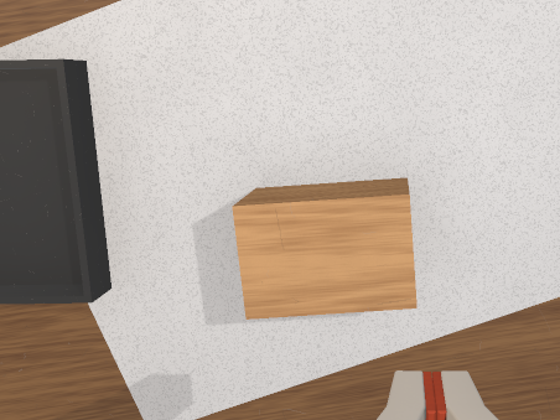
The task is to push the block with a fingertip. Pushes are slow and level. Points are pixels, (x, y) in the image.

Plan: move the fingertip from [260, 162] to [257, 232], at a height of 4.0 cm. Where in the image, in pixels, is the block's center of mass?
[331, 244]

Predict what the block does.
It slides, and turns counterclockwise by about 25° (seen from above).
